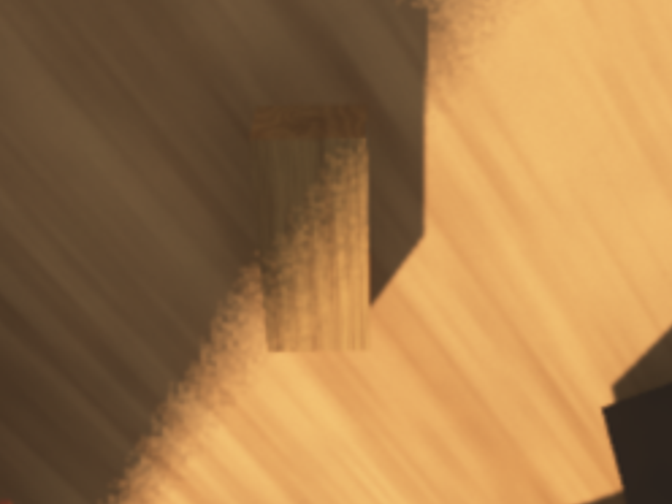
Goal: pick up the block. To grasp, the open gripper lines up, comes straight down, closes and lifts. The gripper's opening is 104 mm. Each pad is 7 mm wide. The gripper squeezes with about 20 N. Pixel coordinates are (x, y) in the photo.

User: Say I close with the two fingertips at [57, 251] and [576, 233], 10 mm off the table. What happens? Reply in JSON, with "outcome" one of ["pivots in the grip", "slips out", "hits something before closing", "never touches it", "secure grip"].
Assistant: {"outcome": "secure grip"}
